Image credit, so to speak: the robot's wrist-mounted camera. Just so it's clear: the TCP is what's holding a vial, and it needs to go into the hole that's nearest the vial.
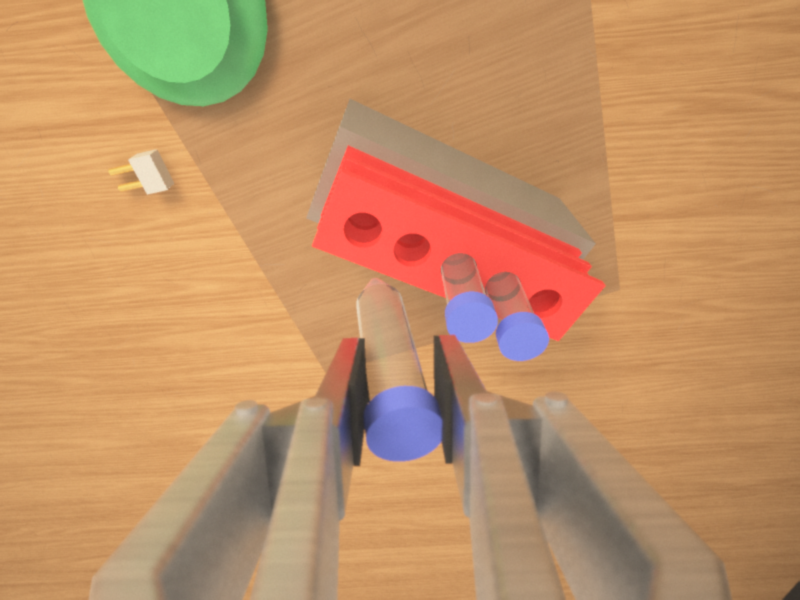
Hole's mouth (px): [363, 230]
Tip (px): [375, 282]
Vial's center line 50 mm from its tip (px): [390, 357]
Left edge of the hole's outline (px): [343, 228]
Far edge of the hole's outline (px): [361, 247]
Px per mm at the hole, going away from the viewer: 1.8
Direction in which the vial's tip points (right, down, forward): [-0.13, -0.55, 0.82]
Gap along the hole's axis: 4.00 cm
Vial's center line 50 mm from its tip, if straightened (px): [371, 360]
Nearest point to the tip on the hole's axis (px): [358, 271]
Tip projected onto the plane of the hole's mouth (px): [377, 240]
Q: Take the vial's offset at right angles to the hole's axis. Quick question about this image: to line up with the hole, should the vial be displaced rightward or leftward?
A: It should be displaced leftward.
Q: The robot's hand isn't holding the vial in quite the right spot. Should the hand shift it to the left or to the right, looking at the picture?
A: It should shift it to the left.
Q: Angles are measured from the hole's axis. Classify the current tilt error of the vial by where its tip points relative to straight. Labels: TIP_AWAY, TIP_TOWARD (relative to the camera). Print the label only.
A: TIP_AWAY
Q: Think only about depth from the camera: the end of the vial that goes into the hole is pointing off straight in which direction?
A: Away from the camera
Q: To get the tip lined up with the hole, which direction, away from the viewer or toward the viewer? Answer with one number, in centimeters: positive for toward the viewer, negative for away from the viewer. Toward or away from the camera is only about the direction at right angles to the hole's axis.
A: 0.48
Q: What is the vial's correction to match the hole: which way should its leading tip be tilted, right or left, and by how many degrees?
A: Right, 7 degrees
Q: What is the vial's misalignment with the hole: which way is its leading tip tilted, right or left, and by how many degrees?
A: Left, 7 degrees
